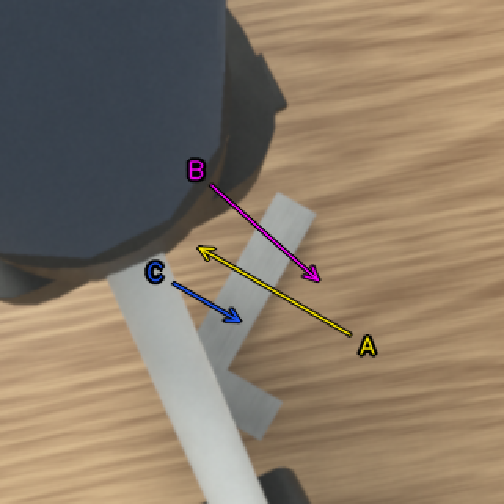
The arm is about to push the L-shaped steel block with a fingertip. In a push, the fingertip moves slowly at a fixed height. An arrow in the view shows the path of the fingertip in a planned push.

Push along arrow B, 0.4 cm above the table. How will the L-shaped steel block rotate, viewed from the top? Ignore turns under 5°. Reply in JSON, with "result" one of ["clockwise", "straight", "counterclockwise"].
{"result": "clockwise"}
